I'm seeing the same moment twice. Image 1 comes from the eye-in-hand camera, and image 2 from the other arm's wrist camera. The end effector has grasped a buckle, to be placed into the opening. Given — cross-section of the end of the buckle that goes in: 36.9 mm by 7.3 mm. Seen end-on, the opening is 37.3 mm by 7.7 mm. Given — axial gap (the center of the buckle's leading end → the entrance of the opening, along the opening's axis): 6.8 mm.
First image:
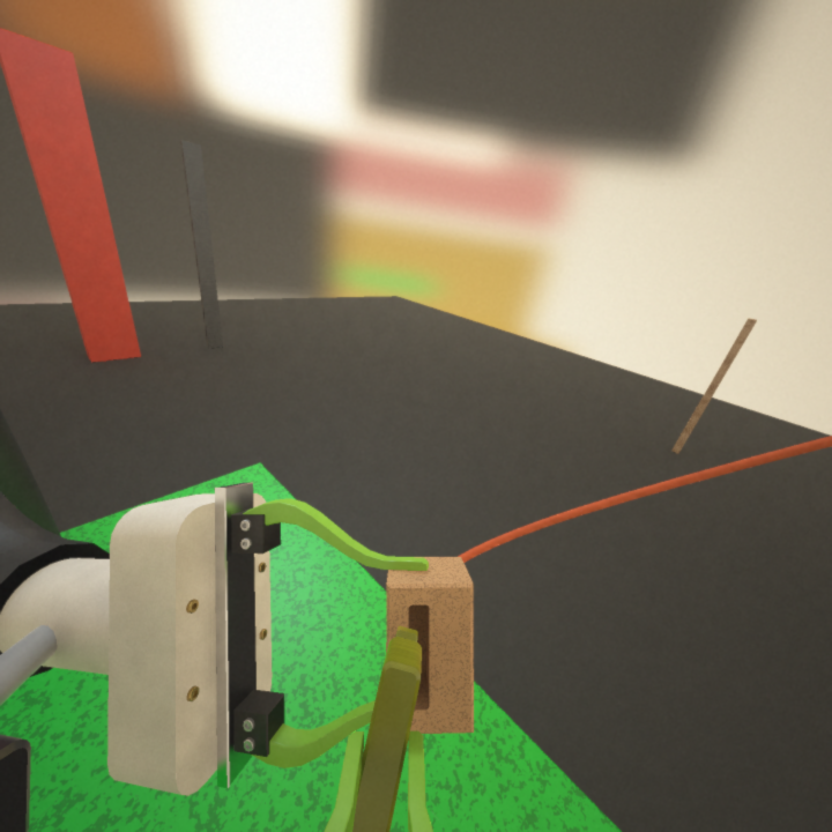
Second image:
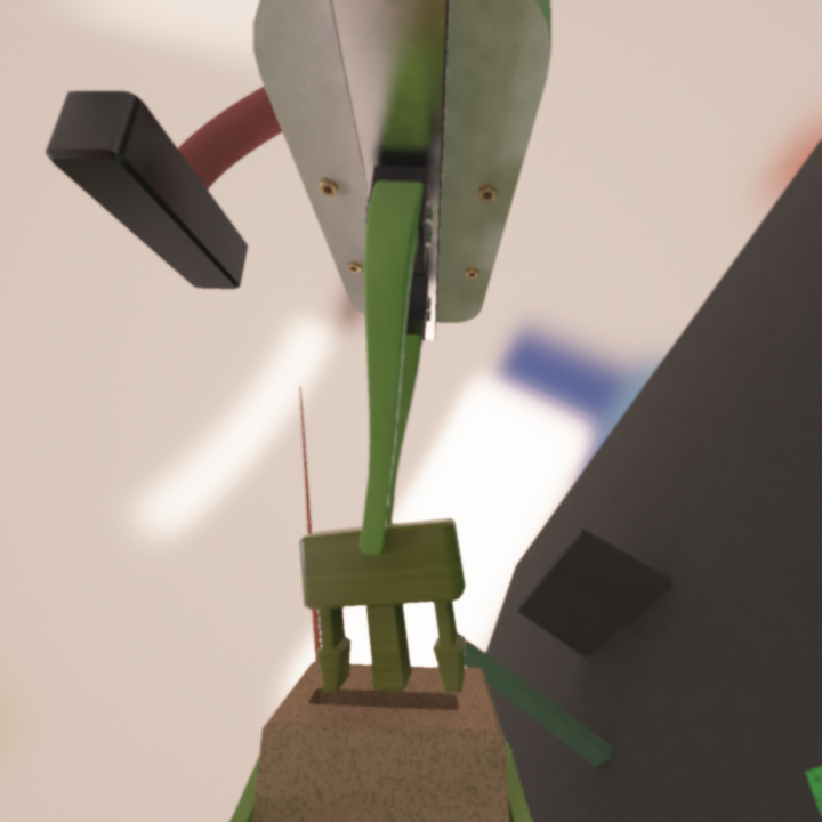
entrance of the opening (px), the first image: [418, 657]
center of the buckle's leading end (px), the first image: [397, 679]
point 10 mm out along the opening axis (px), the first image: [419, 675]
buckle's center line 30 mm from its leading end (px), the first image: [386, 739]
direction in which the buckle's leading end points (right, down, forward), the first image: [0.04, 0.20, 0.98]
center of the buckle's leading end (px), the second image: [393, 682]
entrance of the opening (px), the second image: [384, 698]
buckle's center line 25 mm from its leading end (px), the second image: [381, 571]
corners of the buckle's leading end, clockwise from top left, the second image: [337, 674], [465, 673], [461, 693], [323, 691]
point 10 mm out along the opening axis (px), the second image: [385, 653]
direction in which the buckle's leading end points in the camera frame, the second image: [0.14, 0.97, -0.19]
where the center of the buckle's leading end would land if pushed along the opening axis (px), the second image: [393, 717]
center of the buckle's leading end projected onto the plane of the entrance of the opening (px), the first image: [397, 666]
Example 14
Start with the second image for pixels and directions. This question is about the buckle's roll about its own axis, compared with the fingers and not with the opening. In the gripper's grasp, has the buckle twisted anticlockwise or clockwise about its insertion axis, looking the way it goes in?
Clockwise
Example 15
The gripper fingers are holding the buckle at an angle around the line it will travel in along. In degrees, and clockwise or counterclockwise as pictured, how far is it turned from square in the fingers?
13.1 degrees, clockwise
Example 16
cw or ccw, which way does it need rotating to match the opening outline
ccw
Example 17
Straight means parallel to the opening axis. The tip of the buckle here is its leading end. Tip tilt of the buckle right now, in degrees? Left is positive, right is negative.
-8.8°
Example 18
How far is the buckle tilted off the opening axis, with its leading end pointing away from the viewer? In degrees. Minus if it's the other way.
3.2
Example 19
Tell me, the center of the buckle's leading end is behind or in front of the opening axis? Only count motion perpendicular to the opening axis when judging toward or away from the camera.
in front
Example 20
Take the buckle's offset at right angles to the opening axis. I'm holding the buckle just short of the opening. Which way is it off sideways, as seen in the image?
Right.
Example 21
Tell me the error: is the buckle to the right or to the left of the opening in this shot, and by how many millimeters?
To the right, 2 millimeters
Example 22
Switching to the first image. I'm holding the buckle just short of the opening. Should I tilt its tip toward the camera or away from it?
Toward the camera.
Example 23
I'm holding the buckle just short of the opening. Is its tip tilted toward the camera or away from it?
Away from the camera.
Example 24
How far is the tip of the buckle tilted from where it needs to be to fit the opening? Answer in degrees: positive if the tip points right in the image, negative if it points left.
+3.8°
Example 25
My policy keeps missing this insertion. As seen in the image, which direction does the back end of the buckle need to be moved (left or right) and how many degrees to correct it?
Right, 3.8 degrees
